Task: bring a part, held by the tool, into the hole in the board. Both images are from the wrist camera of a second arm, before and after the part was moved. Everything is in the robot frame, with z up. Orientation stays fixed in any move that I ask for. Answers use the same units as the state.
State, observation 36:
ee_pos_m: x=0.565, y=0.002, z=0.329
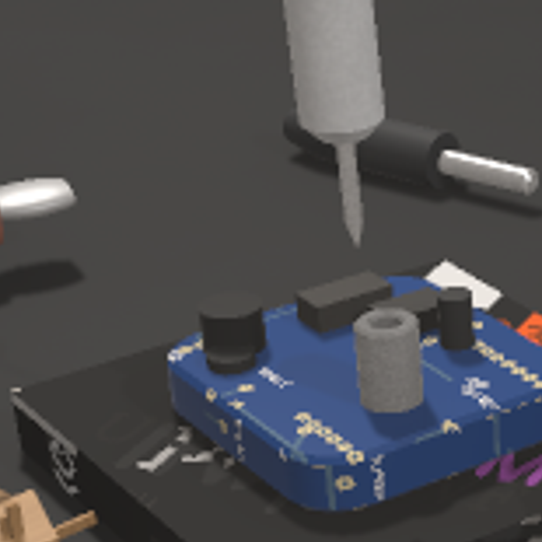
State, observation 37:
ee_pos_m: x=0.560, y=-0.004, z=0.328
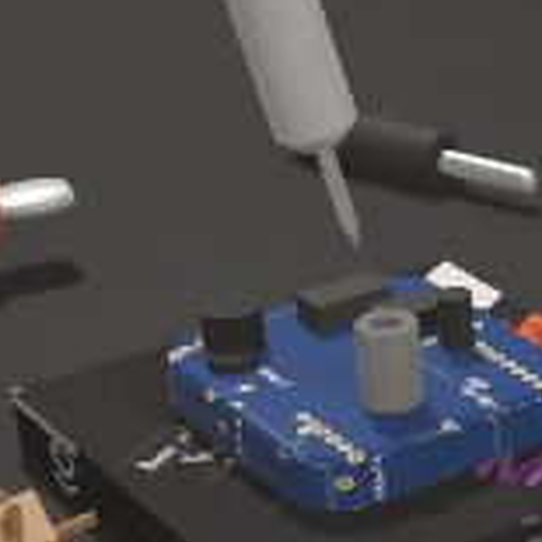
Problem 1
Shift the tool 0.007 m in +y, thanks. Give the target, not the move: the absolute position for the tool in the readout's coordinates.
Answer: x=0.560, y=0.003, z=0.328
